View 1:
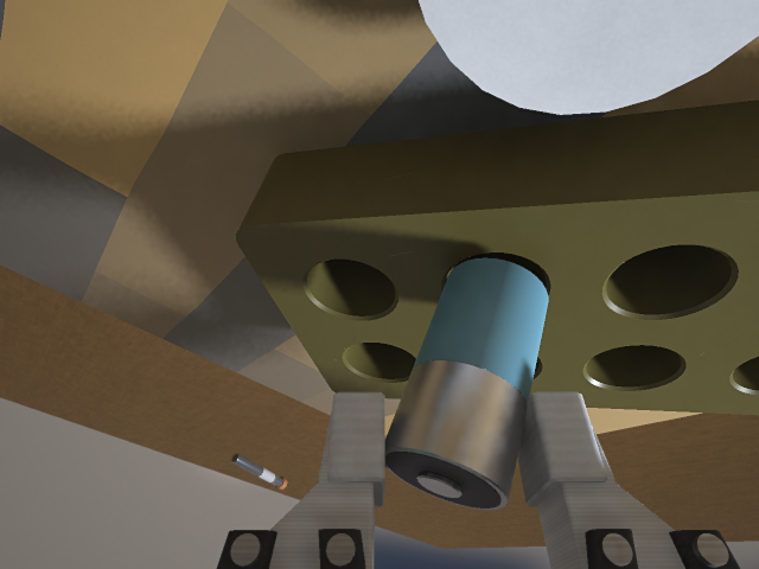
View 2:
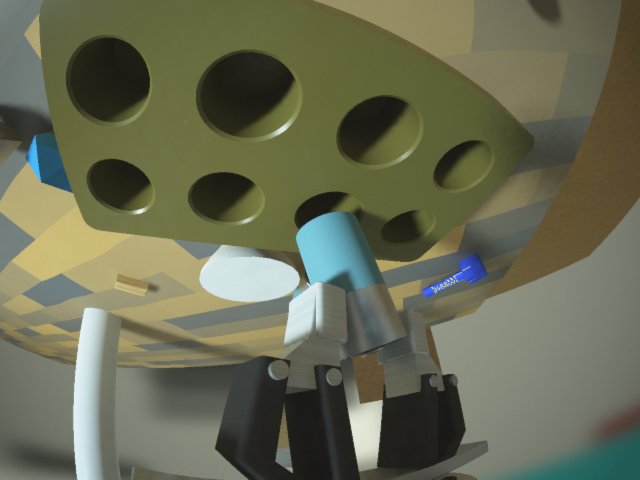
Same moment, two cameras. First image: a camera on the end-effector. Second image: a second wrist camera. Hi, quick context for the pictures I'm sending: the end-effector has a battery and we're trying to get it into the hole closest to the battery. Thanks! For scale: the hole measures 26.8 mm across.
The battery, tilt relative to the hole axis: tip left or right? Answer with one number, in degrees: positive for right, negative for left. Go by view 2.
-10
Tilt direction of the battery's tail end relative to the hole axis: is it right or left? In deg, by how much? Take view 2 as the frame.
Right, 10 degrees
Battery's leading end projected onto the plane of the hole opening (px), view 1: (495, 280)
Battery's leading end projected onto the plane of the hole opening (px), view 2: (325, 221)
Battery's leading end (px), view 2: (326, 230)
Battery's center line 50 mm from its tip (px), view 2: (372, 349)
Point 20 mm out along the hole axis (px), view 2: (338, 259)
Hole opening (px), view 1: (494, 289)
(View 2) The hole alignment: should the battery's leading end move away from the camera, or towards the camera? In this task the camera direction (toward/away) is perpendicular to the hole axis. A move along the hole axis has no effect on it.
Towards
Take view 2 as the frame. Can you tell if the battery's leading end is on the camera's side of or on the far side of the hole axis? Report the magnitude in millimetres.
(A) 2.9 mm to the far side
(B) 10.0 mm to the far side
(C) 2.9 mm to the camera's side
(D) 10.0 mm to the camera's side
A
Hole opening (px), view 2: (329, 216)
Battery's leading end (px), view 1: (495, 293)
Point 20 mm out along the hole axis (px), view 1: (494, 352)
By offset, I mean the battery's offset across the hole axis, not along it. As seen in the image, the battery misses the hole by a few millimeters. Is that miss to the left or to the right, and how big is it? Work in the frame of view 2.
To the left, 2.2 mm
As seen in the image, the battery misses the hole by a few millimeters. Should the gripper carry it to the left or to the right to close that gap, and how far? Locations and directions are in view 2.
To the right, 2.2 mm
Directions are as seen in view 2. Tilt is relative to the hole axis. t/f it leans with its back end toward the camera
false
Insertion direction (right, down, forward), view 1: [0.15, -0.78, 0.61]
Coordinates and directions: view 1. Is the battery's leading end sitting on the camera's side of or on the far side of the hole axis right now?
Camera's side
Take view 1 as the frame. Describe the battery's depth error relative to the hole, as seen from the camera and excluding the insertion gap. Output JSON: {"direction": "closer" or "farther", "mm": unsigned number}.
{"direction": "closer", "mm": 3.7}
